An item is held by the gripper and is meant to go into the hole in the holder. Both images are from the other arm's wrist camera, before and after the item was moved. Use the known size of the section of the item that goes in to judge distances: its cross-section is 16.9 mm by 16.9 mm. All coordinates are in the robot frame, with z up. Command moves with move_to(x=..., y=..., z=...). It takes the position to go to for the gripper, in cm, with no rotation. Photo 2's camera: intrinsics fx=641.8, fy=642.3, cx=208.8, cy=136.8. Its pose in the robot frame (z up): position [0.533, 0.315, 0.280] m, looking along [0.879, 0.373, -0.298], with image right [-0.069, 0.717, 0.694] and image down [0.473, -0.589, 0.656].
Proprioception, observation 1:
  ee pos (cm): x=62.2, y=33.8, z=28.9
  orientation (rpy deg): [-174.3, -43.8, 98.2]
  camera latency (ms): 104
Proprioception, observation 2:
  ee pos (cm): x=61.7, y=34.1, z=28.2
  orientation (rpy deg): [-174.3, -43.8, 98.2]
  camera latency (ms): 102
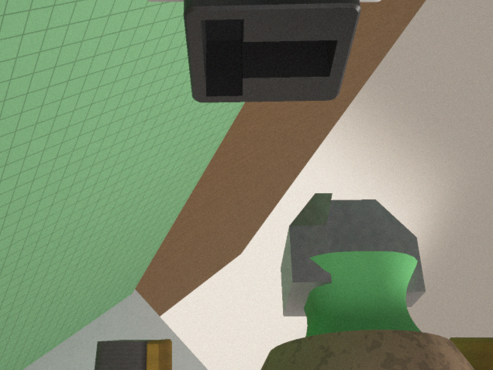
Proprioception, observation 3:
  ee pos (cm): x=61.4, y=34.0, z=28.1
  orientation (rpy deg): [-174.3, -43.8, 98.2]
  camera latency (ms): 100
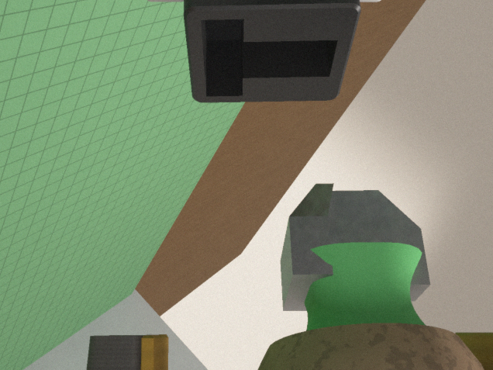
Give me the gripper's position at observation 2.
x=61.7, y=34.1, z=28.2
